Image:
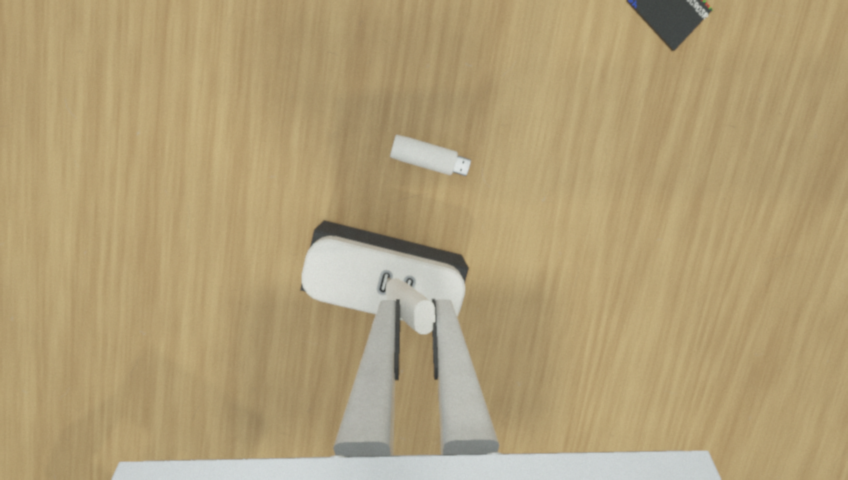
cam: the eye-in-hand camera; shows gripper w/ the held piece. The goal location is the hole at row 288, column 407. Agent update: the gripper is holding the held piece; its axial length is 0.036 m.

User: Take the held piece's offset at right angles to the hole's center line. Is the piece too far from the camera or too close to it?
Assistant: Too close to the camera, by 6.5 mm.
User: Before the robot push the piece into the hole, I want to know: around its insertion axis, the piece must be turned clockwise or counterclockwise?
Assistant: Clockwise
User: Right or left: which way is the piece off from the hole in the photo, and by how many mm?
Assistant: Left, 7.2 mm
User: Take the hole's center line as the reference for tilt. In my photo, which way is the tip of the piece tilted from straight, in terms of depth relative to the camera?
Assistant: Away from the camera
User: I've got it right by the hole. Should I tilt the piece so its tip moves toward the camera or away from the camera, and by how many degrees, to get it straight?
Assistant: Tip toward the camera, 3°
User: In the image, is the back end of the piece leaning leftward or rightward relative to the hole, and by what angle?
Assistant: Rightward, 18°
